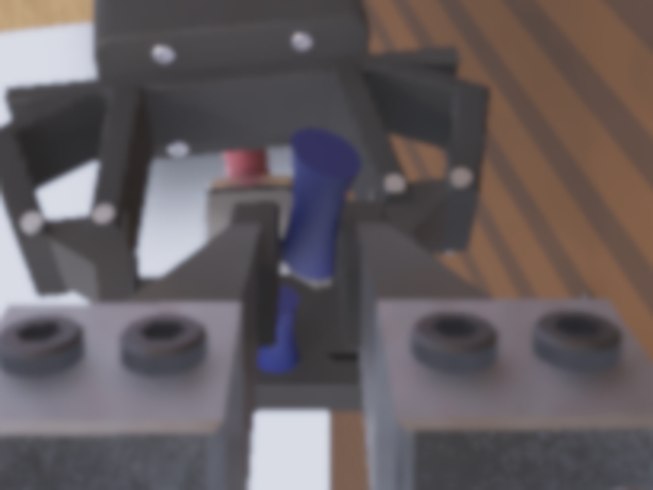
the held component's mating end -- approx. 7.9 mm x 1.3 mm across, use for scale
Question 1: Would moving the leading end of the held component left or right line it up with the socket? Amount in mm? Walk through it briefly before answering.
Leading end at (303, 276), socket at (347, 356)
Gap along the axis ≈ 51.7 mm
Pushed straight in, it lands at (305, 392)
Its miss has a component of 40.1 px left
Scale that way ≈ 5.24 px/mm
Offset = 40.1 / 5.24 = 7.7 mm
=> 7.7 mm right

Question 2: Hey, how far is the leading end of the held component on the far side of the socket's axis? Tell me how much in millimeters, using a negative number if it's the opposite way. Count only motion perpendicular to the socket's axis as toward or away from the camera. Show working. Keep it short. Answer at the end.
Leading end at (303, 276), socket at (347, 356)
Gap along the axis ≈ 51.7 mm
Pushed straight in, it lands at (305, 392)
Its miss has a component of 36.8 px closer to the camera
Scale that way ≈ 5.06 px/mm
Offset = 36.8 / 5.06 = 7.3 mm
=> -7.3

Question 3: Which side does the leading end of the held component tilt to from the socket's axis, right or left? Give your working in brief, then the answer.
Leading end at (303, 276)
30 mm back along its center line: (323, 168)
If it were straight, that would be at (301, 168)
The difference has a component of 21.2 px right
At about 8.5 px/mm, that's 21.2 / 8.5 = 2.5 mm
Its tail end leans asin(2.5 / 30) = 5° that way, so its leading end points left
=> left

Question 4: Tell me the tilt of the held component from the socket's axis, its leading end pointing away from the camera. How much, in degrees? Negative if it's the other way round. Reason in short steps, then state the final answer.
If it were straight, the held component would be seen about 25° from end-on
It's seen about 25° from end-on
Its tail end leans 25 - 25 = 0°
=> 0

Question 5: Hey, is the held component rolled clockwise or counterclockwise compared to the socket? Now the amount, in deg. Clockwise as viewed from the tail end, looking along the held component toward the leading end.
31° clockwise
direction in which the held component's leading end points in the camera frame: [-0.09, 0.53, 0.85]
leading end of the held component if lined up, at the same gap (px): (357, 233)
